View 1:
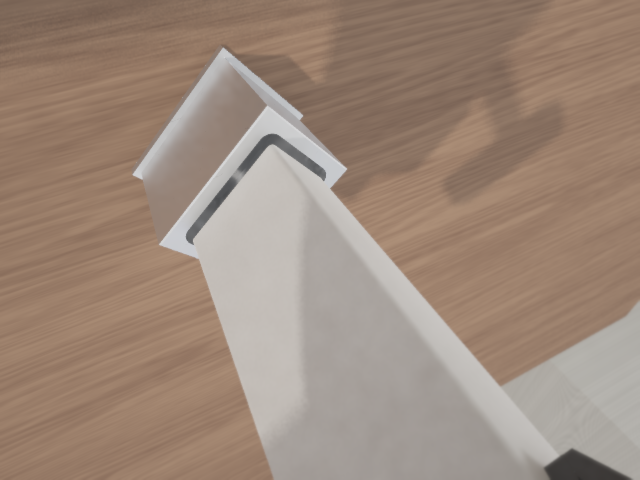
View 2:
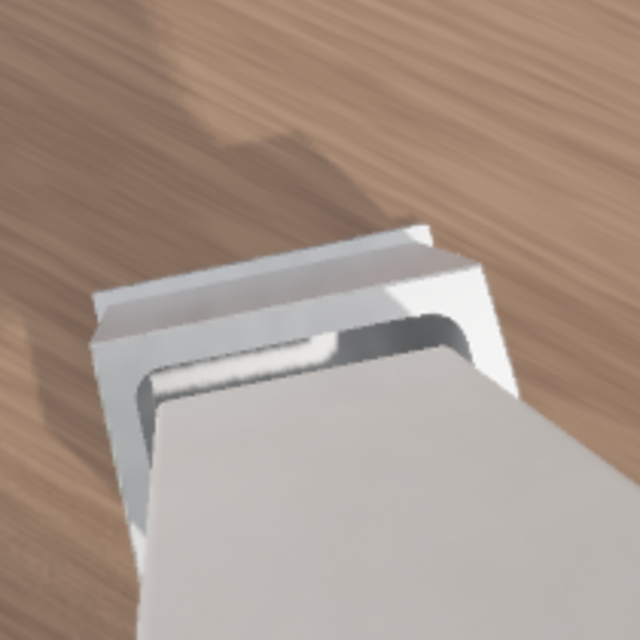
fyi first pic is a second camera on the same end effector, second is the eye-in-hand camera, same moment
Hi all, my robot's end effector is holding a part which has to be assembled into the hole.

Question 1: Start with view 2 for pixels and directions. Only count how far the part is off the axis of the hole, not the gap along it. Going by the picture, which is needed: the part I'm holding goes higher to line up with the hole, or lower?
higher
